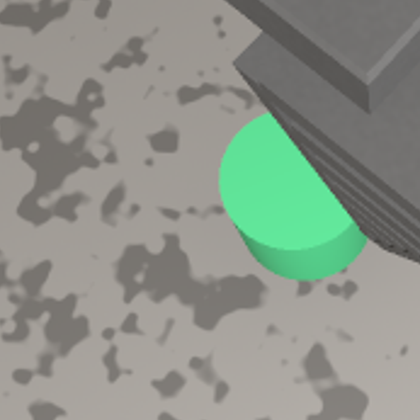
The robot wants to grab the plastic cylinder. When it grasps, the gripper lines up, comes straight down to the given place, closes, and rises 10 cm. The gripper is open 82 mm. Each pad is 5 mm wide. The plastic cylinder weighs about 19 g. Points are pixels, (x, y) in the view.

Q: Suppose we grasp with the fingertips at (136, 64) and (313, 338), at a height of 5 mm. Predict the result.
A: A finger catches its edge, and pushes it aside.
